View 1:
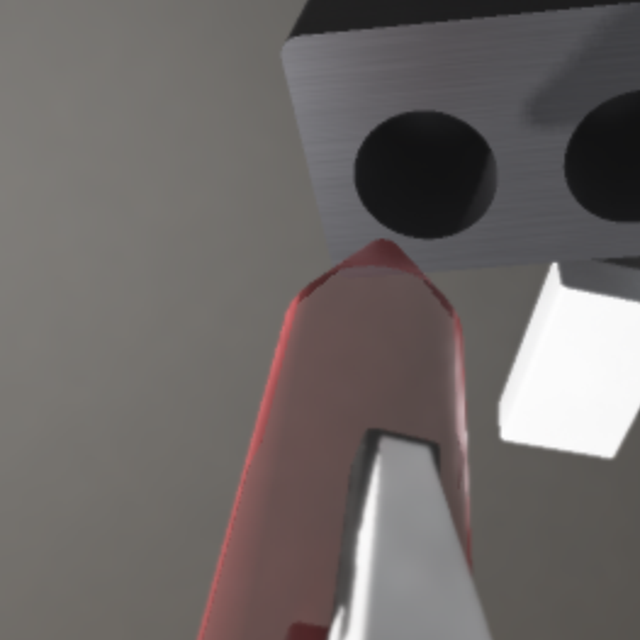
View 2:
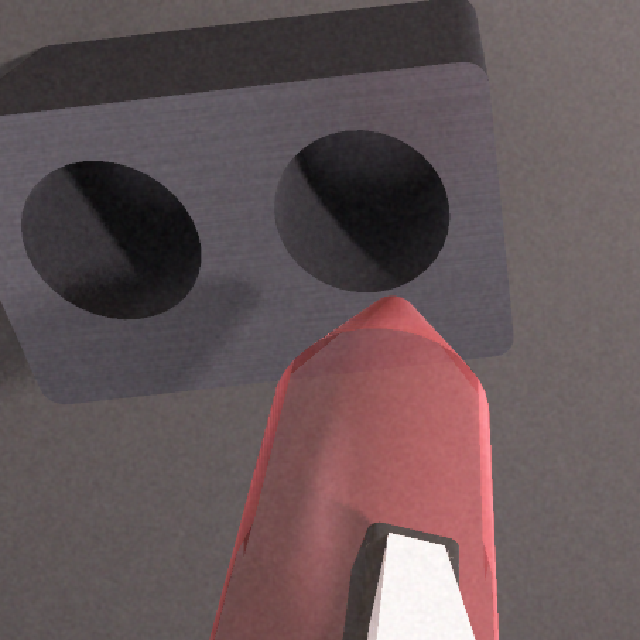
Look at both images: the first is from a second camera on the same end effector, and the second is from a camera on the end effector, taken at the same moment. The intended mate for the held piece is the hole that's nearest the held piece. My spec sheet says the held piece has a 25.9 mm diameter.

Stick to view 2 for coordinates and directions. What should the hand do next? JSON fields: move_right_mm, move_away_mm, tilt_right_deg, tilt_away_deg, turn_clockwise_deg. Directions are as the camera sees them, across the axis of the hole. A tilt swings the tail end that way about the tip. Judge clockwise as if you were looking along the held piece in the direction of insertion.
{"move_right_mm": -6.1, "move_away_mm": -1.0, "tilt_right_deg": 1, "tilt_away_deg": -2, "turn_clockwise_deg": 0}
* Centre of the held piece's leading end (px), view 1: (383, 255)
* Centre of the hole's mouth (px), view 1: (425, 178)
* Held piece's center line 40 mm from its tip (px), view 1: (364, 422)
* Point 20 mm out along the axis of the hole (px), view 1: (421, 232)
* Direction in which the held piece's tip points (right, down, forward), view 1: [-0.02, -0.59, 0.81]
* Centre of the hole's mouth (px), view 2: (362, 215)
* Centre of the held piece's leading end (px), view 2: (393, 315)
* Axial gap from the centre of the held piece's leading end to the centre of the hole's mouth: 30 mm
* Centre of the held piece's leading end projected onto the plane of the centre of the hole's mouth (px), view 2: (398, 225)
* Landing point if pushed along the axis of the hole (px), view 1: (396, 169)
